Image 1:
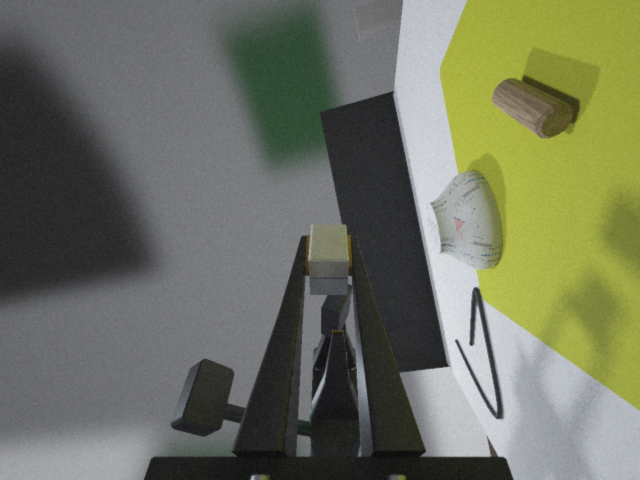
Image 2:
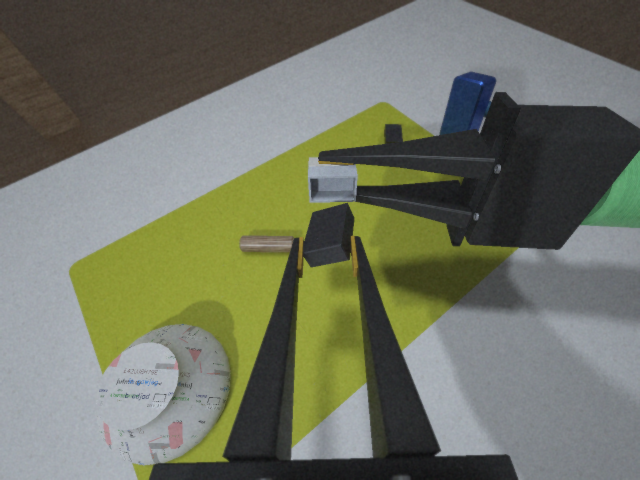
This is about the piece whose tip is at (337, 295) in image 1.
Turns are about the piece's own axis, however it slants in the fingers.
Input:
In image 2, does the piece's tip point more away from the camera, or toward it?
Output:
Away

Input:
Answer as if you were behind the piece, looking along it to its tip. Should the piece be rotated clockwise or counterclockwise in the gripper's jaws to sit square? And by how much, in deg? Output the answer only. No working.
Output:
Clockwise, 23°
